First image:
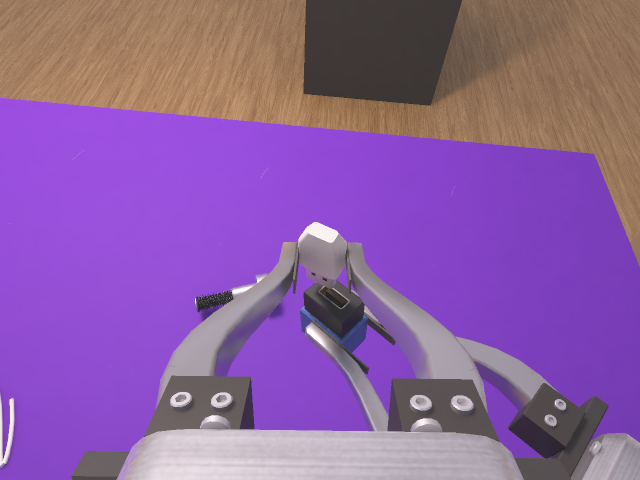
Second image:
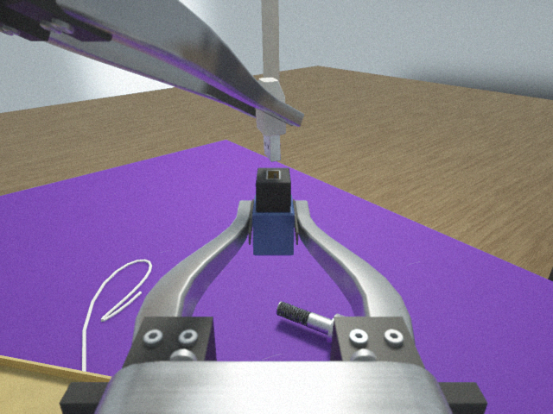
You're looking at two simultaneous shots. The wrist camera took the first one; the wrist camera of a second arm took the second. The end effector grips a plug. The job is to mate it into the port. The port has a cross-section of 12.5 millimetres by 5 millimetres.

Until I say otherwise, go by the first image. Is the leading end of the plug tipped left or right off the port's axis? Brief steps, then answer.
Leading end at [321, 279]
30 mm back along its center line: [322, 237]
If it were straight, that would be at [320, 231]
The difference has a component of 2.3 px right
At about 2.73 px/mm, that's 2.3 / 2.73 = 0.8 mm
Its back end leans asin(0.8 / 30) = 2° that way, so its leading end points left
=> left
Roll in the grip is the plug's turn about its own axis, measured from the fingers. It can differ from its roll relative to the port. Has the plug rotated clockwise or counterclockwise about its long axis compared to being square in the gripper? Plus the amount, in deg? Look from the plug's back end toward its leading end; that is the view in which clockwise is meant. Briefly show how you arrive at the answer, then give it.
Across its leading end, its midline runs from [309, 273] to [334, 285]
Square in the fingers, that would run from [307, 279] to [335, 279]
So it's rolled about 28° clockwise
=> 28° clockwise
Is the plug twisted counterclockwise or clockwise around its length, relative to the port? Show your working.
Across its leading end, its midline runs from [309, 273] to [334, 285]
Matched to the port, that would run from [311, 271] to [332, 288]
So it's rolled about 15° counterclockwise
=> counterclockwise
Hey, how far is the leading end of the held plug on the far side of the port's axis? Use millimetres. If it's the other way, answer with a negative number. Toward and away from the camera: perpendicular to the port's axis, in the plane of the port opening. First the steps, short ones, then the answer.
The first image: leading end at [321, 279], port at [333, 296]
The second image: leading end at [272, 157], port at [273, 174]
Let g be the gap along the axis, d the offset away from the first image's camera, and s the offset to the right in the first image
s ≈ -5.2 mm
In the first image it looks 6.8 mm out along the axis: 0.56 g + 0.83 d + 0.02 s = 6.8
In the second image it looks 7.7 mm out along the axis: 0.96 g + 0.2 d - 0.22 s = 7.7
Solving: g = 5.9 mm, d = 4.3 mm
=> +4.3
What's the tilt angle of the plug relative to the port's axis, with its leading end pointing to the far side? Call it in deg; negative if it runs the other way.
+5
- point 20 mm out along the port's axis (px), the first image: [334, 267]
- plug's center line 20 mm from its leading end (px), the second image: [270, 112]
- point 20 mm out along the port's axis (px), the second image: [273, 128]
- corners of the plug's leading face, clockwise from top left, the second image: [264, 153], [273, 152], [281, 160], [270, 162]
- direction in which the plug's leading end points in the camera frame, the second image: [0.05, 0.89, 0.45]
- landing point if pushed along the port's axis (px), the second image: [272, 170]
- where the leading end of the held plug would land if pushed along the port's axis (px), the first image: [321, 288]
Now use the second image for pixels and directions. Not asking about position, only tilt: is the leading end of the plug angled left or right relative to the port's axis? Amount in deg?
3° right
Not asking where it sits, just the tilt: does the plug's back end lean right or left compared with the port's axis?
left
